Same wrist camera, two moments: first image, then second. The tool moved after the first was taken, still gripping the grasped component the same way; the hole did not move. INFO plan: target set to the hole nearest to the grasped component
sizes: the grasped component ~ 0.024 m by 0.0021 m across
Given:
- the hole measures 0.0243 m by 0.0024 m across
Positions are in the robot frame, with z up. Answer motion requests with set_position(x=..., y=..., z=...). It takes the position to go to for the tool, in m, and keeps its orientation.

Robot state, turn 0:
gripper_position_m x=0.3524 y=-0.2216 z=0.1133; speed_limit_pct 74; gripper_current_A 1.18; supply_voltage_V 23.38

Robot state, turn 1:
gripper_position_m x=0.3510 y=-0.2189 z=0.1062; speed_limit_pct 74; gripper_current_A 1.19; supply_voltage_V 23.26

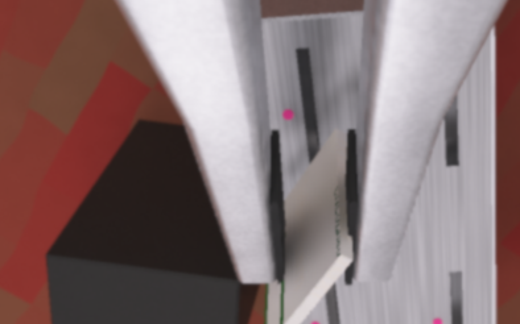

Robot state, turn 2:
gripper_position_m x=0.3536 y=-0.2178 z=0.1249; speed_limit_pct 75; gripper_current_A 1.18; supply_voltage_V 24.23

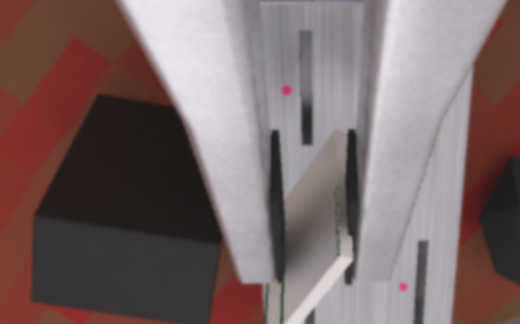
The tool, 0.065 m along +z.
set_position(x=0.3536, y=-0.2178, z=0.1899)
